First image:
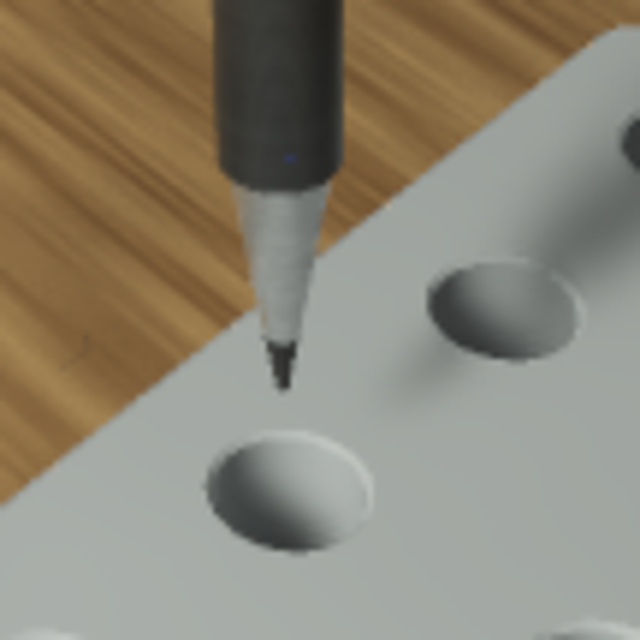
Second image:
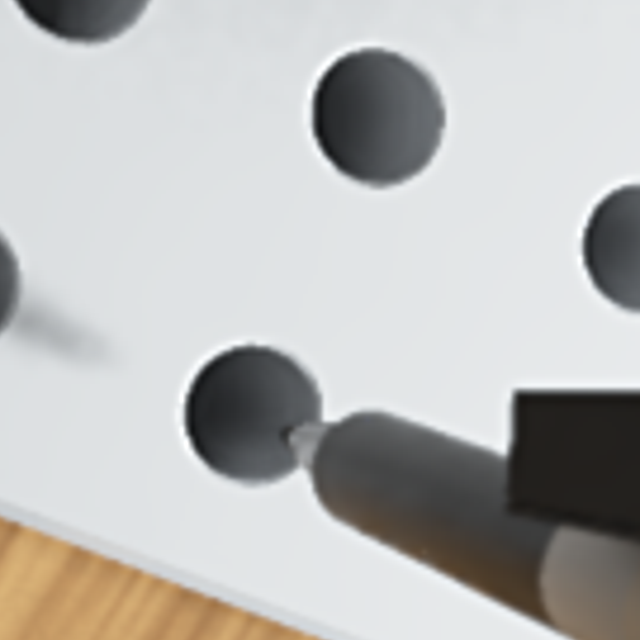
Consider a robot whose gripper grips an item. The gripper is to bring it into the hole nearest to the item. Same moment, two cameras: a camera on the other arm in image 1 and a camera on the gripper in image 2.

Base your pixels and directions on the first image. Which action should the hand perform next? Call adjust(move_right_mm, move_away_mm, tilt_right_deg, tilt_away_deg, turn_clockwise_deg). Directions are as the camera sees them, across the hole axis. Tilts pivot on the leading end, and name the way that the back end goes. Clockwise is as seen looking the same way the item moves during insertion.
adjust(1.0, -0.4, 3, -1, 0)
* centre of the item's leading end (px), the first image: x=282, y=387
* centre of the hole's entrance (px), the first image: x=289, y=489
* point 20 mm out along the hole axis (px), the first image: x=299, y=306
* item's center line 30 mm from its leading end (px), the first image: x=278, y=89
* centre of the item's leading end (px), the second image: x=285, y=433
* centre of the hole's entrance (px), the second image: x=251, y=413
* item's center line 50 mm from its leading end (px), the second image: x=487, y=521
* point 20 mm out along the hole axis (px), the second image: x=319, y=428
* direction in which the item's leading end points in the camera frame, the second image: [-0.44, -0.12, 0.89]
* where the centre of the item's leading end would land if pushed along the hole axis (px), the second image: x=250, y=424
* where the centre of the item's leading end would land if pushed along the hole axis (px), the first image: x=277, y=484

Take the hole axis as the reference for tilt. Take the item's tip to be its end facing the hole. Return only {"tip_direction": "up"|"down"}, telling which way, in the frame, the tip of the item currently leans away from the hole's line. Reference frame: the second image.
{"tip_direction": "up"}
